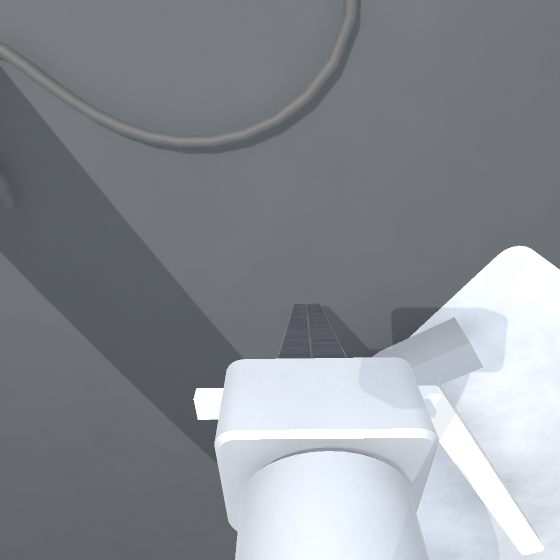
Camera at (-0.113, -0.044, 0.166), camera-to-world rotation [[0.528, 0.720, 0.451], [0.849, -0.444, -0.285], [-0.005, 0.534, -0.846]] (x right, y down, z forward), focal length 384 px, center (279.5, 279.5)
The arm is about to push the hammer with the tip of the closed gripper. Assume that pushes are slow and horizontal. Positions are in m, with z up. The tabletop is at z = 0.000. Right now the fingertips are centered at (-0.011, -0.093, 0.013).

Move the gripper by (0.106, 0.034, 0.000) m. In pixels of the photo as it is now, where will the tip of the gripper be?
(445, 405)

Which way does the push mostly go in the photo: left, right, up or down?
right

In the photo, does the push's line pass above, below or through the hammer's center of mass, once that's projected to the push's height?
Through it

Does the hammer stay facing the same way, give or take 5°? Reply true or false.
true
